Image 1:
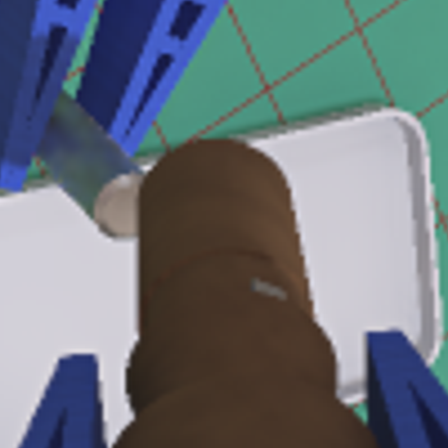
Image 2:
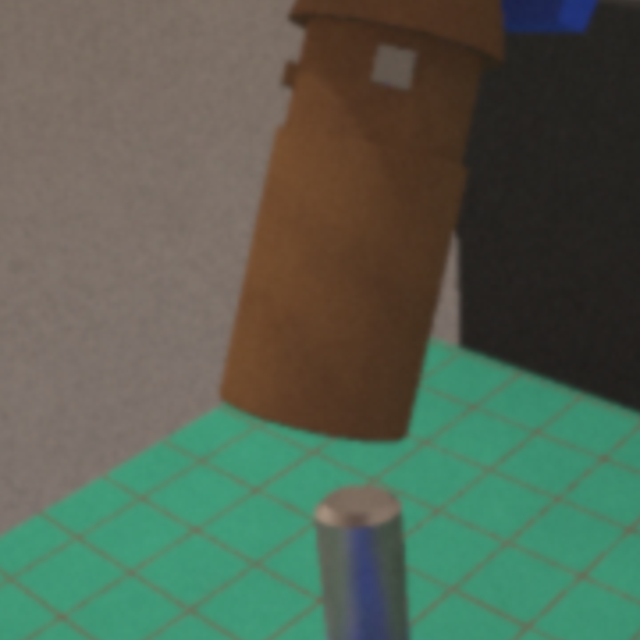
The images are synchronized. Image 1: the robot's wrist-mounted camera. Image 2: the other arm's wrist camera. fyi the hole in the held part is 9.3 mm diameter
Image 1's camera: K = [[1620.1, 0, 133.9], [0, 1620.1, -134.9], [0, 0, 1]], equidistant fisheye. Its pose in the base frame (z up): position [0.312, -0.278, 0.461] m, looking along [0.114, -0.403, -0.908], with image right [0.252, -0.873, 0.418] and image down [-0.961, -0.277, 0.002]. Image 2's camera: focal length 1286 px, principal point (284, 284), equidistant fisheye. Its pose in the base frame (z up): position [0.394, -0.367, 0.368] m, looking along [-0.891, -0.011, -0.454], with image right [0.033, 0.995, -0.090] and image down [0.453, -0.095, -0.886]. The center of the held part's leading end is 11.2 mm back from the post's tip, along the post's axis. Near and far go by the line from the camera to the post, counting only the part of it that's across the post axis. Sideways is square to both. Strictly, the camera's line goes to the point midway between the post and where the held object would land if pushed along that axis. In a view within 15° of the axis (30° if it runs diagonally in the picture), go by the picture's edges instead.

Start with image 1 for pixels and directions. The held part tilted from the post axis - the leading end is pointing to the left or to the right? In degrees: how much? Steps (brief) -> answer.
Leading end at (214, 206)
30 mm back along its center line: (229, 356)
If it were straight, that would be at (340, 326)
The difference has a component of 99.6 px to the left
At about 10.62 px/mm, that's 99.6 / 10.62 = 9.4 mm
Its back end leans asin(9.4 / 30) = 18° that way, so its leading end points to the right
=> Right, 18 degrees
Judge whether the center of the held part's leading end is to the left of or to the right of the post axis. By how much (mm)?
Right, 6.9 mm
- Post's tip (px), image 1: (131, 210)
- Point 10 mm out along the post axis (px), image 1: (163, 245)
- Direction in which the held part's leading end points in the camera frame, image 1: [0.00, -0.28, 0.96]
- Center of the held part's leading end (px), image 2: (312, 417)
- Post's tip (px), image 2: (357, 498)
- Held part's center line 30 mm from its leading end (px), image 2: (385, 86)
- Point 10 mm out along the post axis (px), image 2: (349, 402)
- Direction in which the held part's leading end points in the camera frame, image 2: [-0.21, 0.97, 0.07]
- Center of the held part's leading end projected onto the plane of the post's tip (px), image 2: (323, 529)
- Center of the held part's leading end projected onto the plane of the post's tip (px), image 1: (175, 169)
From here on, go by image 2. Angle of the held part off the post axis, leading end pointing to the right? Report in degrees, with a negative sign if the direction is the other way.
-18
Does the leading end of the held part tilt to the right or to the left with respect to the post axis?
Left
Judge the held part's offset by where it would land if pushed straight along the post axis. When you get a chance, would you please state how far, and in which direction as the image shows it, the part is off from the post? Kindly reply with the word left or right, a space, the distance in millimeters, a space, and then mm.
left 3.4 mm
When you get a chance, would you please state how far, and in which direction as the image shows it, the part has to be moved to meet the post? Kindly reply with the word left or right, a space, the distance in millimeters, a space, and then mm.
right 3.4 mm
